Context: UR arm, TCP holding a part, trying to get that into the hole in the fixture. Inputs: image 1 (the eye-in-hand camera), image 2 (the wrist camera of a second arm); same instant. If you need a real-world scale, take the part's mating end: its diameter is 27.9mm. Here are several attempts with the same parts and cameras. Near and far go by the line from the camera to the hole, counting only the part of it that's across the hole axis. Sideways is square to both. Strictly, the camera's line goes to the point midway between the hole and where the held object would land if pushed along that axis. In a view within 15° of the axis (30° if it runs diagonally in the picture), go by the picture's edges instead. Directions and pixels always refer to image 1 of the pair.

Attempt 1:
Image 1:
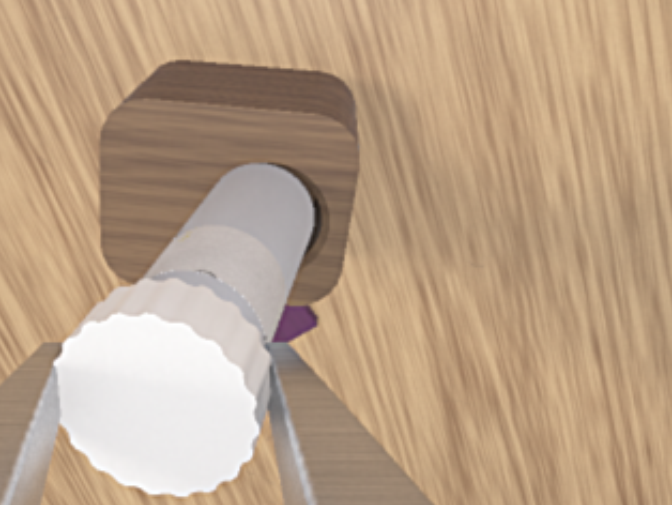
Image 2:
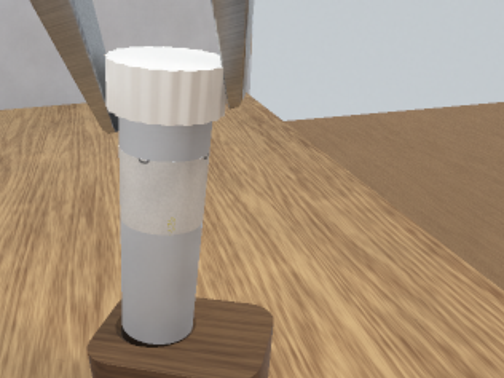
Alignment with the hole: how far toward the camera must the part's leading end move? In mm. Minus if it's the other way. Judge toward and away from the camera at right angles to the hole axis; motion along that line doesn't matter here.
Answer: -2.4
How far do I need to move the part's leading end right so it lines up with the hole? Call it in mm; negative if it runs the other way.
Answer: +2.0
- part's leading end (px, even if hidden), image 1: (260, 214)

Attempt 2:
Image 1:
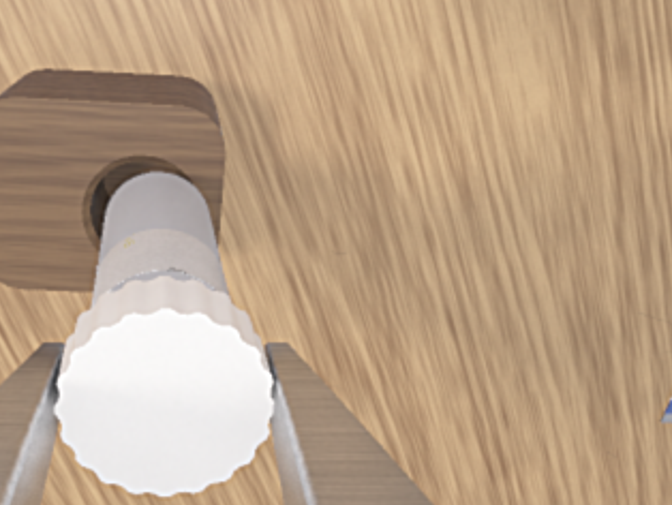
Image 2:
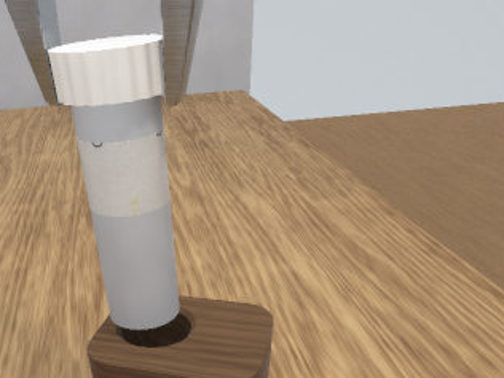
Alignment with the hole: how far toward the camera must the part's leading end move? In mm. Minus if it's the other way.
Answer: +0.2
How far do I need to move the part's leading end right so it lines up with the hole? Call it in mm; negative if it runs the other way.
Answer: -4.4
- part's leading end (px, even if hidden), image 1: (157, 222)

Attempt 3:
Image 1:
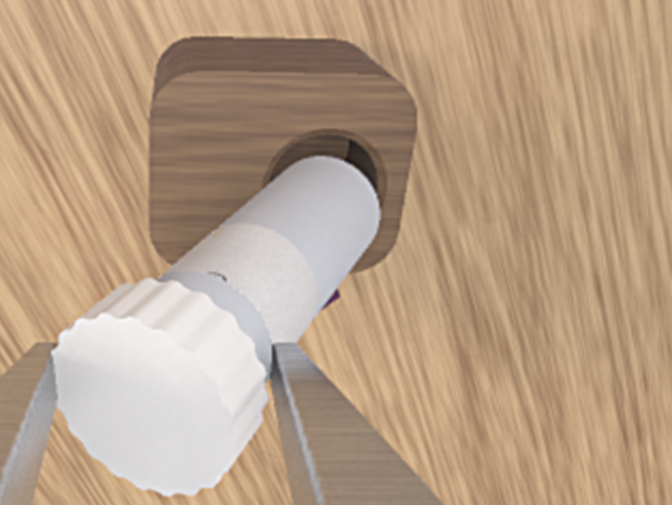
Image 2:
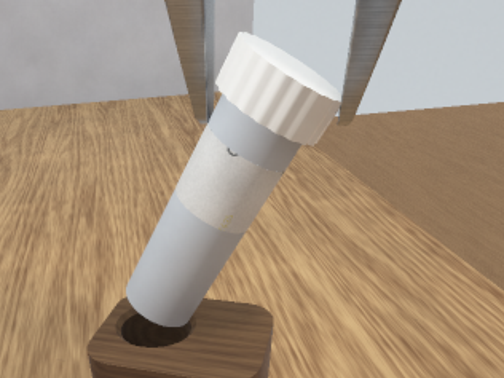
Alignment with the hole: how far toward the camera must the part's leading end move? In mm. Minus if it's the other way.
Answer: +1.2
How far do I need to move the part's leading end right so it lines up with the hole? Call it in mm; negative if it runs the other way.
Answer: +1.6
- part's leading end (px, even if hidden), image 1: (325, 209)

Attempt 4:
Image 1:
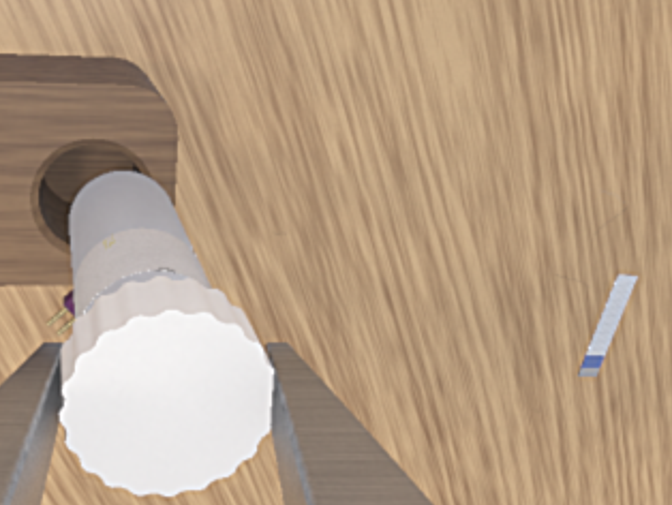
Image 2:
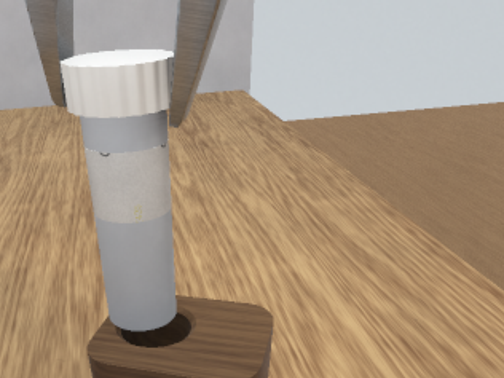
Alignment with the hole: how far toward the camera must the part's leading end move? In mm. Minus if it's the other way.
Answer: +7.0
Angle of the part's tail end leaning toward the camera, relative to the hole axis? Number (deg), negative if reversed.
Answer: 0
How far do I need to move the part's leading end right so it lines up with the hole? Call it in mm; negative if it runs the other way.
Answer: -6.2
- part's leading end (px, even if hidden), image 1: (122, 221)

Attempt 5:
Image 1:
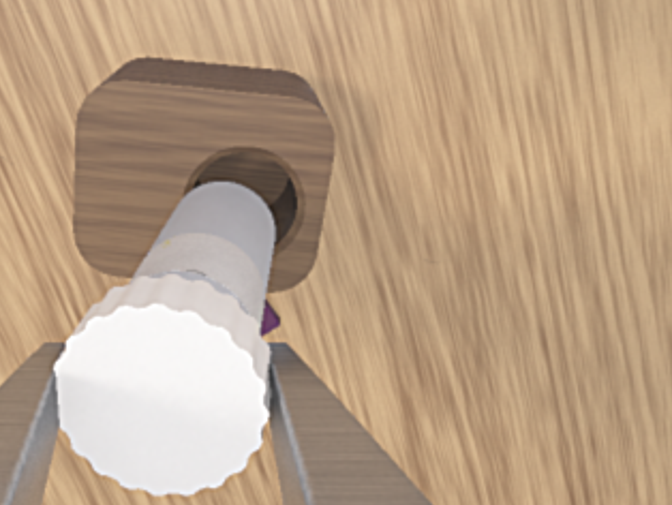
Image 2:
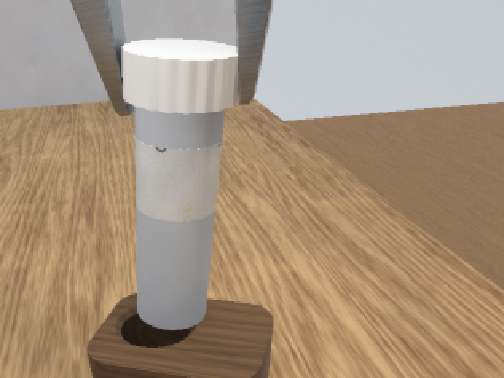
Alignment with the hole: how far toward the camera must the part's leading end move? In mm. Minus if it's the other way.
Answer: +6.3
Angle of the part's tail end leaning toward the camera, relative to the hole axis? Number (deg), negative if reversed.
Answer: +1
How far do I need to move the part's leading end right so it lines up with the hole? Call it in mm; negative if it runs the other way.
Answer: +5.2
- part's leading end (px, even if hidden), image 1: (222, 232)

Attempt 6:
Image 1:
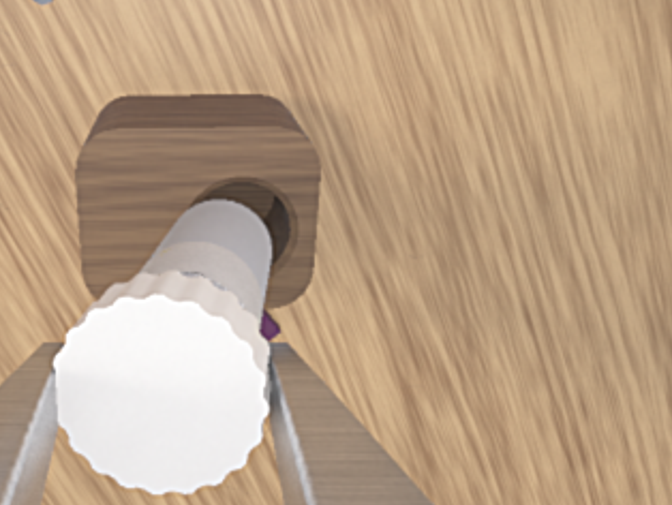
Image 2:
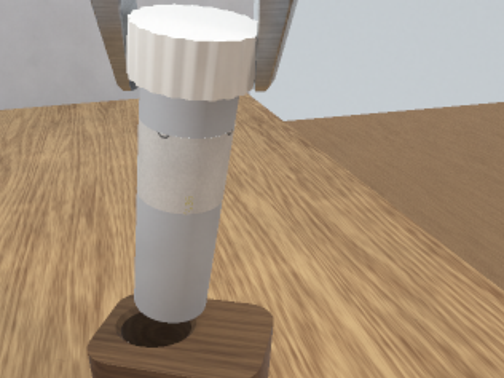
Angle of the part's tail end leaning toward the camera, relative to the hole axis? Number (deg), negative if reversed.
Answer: +7
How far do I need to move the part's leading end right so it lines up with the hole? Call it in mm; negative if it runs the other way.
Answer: +6.4
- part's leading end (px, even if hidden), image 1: (219, 250)
